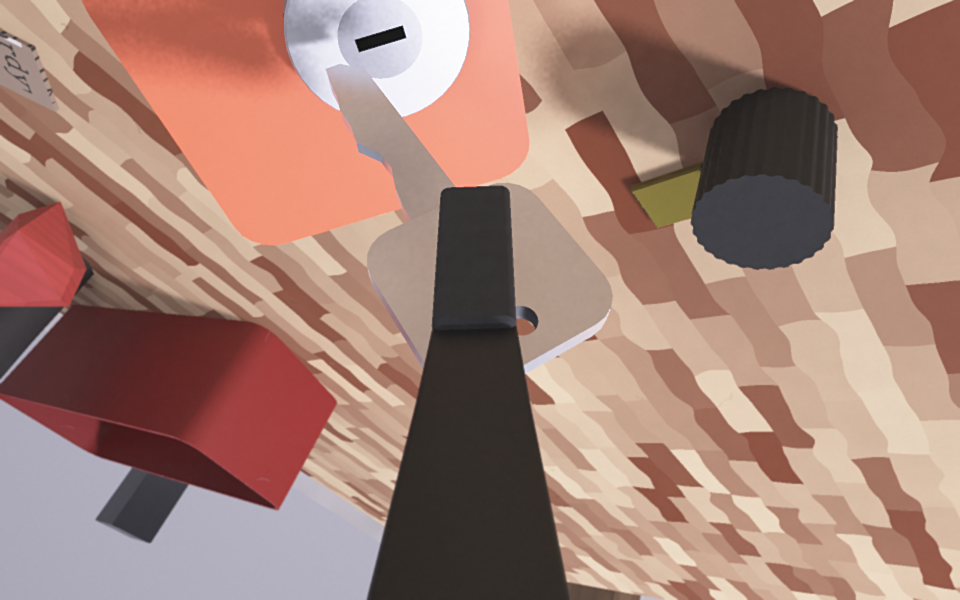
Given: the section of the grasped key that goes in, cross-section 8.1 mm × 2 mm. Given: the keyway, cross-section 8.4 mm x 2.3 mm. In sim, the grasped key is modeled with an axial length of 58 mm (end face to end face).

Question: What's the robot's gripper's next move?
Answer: Tilt the grasped key's back end 19° left and 11° towards the camera, pivoting on its tip. Turn it 8° counterclockwise, as seen from its back end. Move the grasped key 8 mm right. Then guide it straight in.
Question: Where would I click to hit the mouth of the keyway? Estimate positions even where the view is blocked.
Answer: (380, 38)
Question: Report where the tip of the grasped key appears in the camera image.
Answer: (333, 71)
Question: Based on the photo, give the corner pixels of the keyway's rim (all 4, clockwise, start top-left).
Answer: (354, 39), (402, 24), (406, 38), (358, 52)
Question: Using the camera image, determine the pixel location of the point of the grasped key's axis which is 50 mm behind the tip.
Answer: (506, 307)
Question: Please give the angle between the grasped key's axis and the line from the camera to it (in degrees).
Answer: 41°
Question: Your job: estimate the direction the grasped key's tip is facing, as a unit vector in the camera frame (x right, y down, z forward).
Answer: [-0.52, -0.73, 0.43]
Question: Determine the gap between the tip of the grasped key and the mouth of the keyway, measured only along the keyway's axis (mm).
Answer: 8 mm
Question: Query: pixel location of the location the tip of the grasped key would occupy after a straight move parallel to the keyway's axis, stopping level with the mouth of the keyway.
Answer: (330, 48)
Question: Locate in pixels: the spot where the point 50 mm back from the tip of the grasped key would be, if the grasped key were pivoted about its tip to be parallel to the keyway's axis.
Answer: (363, 303)
